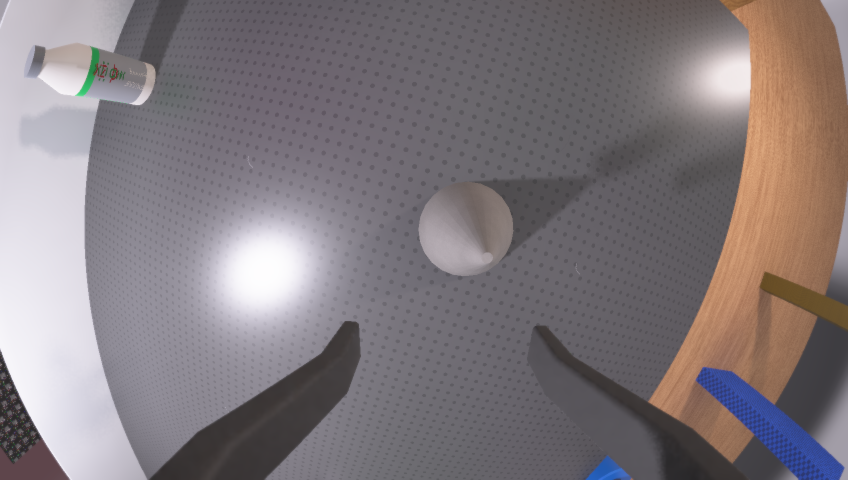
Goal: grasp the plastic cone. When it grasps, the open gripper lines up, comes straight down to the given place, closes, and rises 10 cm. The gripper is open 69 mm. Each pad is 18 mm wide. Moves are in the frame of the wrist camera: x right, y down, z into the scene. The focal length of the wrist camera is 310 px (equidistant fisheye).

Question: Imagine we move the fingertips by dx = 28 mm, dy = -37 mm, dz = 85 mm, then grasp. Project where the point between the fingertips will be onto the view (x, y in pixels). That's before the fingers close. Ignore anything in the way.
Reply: [479, 247]

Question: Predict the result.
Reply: It's held firmly, and lifts cleanly.

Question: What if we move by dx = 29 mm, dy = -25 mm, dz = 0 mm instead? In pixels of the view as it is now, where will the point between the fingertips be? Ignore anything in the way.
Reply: [519, 281]

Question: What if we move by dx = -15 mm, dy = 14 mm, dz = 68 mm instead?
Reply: [413, 329]

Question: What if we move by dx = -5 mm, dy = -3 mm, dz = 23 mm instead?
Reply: [432, 322]

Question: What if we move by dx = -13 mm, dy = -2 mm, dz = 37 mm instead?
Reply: [416, 317]

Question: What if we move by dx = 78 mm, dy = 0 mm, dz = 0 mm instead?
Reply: [615, 332]

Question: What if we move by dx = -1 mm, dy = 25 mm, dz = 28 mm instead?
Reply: [439, 372]

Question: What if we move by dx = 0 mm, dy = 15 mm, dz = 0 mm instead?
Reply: [445, 380]
